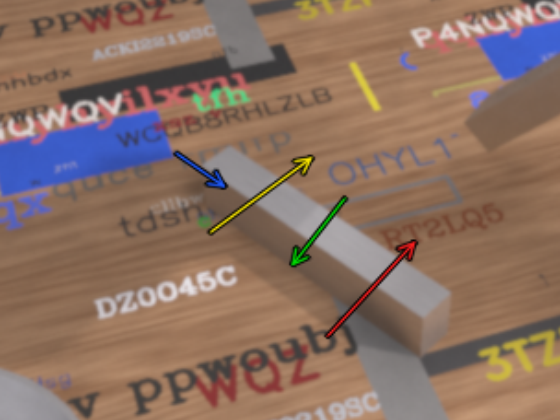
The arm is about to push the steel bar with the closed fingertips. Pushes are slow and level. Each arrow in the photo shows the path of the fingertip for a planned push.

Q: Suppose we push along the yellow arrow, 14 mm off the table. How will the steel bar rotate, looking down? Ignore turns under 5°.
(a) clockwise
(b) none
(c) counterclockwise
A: a
